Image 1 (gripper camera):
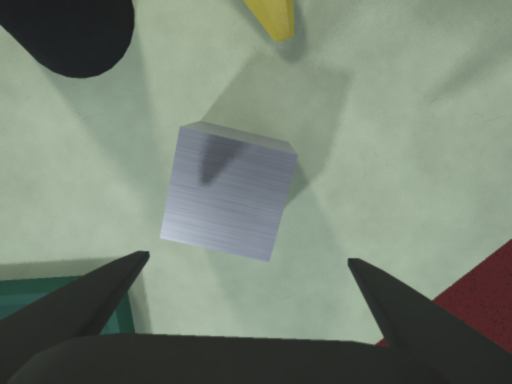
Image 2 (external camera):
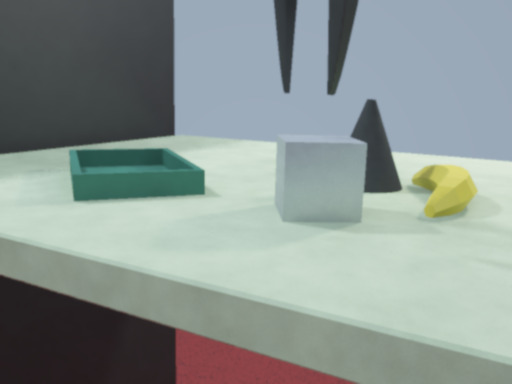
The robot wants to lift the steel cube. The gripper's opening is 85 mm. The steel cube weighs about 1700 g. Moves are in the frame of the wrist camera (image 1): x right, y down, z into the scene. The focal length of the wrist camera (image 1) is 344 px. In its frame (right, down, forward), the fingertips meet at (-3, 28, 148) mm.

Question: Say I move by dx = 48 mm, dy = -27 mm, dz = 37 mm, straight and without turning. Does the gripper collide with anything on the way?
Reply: Yes

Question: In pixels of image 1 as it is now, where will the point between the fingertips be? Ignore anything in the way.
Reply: (339, 194)

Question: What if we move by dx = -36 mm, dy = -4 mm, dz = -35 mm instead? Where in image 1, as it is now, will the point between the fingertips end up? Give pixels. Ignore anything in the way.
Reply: (137, 265)

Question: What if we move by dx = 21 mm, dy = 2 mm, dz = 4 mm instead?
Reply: (297, 260)

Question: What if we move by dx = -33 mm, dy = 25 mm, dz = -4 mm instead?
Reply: (168, 318)
